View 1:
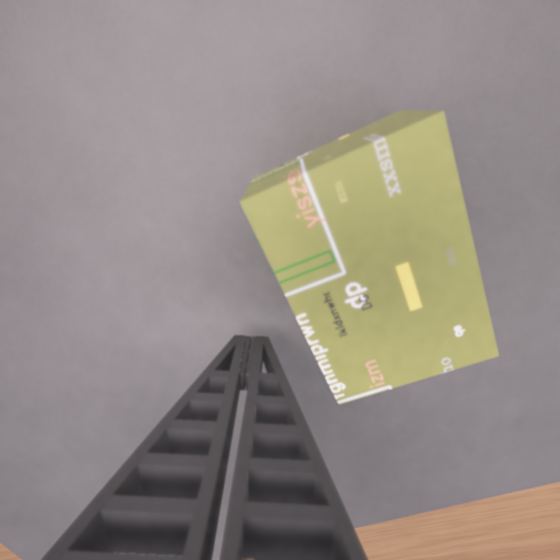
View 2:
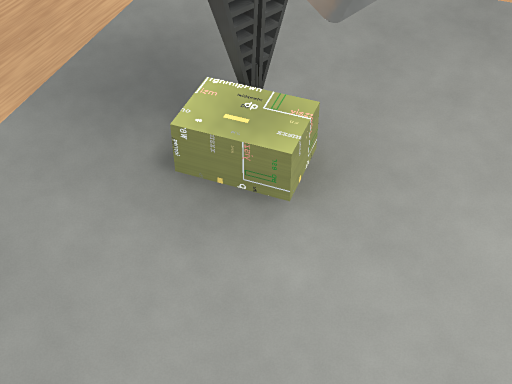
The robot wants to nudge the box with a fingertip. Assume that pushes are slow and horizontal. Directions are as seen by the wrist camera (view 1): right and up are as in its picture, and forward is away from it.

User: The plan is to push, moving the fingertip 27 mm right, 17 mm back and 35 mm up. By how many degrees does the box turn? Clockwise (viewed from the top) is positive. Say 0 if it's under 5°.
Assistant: 15
